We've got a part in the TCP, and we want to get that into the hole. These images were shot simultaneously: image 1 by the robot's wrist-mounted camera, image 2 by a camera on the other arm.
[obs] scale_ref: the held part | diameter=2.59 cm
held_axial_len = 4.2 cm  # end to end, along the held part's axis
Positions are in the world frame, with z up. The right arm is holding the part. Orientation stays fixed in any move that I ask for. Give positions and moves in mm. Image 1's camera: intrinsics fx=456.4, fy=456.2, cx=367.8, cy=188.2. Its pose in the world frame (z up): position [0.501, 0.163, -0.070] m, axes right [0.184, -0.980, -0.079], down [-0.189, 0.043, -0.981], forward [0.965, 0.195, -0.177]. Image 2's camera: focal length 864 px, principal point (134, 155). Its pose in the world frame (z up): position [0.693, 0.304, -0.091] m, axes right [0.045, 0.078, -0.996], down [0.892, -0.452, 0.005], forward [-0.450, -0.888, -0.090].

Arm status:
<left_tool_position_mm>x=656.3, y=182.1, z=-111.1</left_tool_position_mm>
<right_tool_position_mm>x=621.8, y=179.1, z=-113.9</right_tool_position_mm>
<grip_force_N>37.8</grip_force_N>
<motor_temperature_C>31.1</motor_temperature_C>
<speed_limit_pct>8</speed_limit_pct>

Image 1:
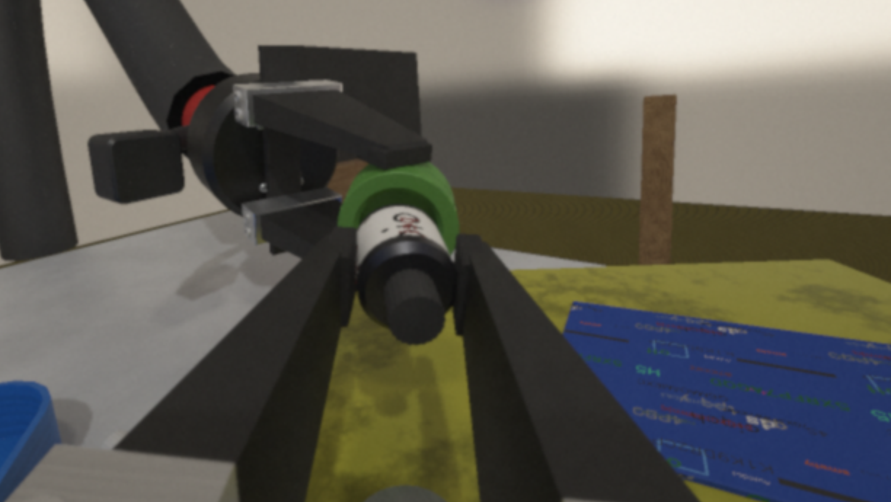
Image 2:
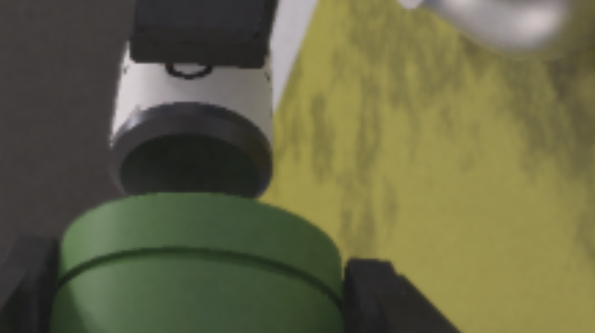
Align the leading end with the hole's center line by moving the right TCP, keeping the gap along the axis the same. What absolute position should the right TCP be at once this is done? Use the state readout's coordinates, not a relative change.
x=622.1, y=179.2, z=-116.3
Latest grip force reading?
37.8 N
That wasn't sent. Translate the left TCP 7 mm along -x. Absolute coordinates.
x=649.3, y=182.1, z=-111.1
